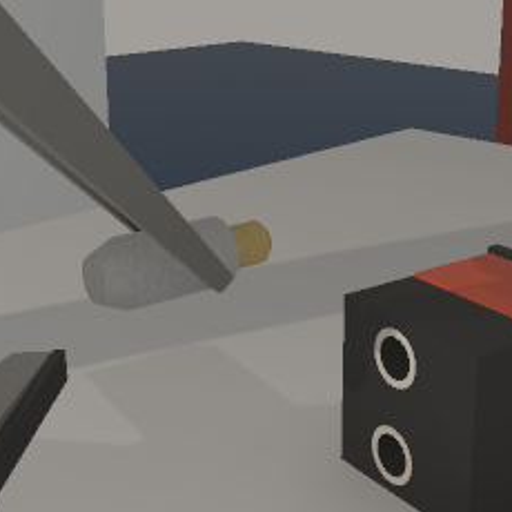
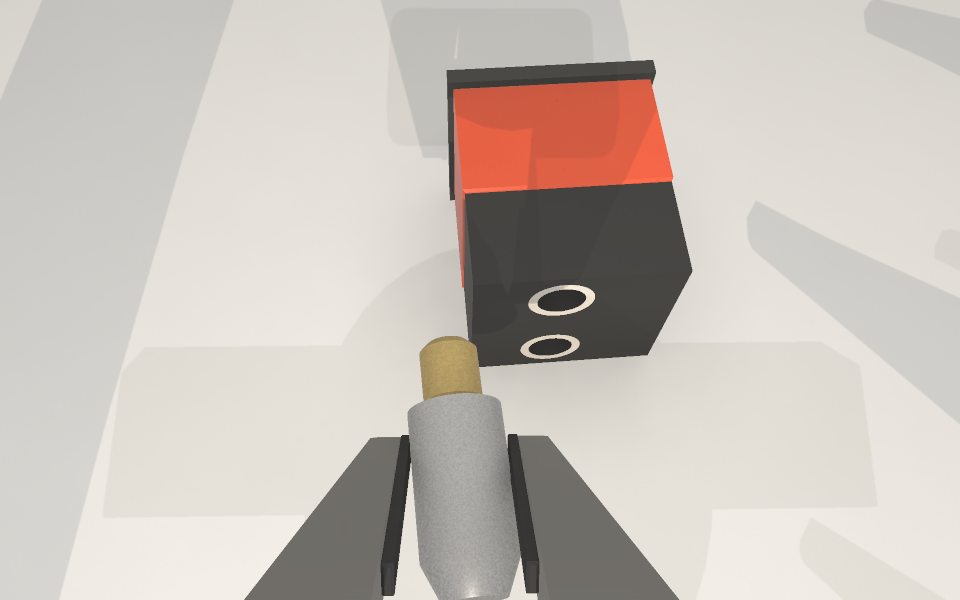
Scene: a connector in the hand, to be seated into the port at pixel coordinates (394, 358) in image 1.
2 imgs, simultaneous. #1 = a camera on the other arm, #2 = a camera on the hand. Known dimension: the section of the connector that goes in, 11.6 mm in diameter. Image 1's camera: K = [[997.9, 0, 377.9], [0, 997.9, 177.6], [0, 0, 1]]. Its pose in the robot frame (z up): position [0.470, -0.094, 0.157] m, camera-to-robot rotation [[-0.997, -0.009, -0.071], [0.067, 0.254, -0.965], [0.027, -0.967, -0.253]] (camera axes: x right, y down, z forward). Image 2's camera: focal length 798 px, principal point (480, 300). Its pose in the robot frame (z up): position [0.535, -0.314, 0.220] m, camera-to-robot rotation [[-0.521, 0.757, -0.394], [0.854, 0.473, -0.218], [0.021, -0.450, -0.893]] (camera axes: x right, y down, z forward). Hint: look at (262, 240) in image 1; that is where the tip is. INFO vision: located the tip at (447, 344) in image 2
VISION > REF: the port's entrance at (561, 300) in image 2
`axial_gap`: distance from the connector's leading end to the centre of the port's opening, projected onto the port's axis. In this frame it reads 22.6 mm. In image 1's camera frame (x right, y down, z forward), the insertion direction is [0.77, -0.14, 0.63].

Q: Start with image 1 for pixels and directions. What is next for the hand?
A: Shift the connector 40 mm down in the image and 13 mm towards the camera. Then push it straight in.
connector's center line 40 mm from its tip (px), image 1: (127, 272)
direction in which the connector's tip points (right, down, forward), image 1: [0.74, -0.15, 0.65]
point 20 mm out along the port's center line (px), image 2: (572, 375)
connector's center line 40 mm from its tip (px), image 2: (469, 547)
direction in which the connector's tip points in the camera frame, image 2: [-0.12, -0.89, 0.45]
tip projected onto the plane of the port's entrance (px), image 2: (440, 247)
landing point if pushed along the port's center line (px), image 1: (329, 226)
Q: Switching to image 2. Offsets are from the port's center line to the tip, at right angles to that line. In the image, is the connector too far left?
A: Yes
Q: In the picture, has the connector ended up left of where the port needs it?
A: Yes
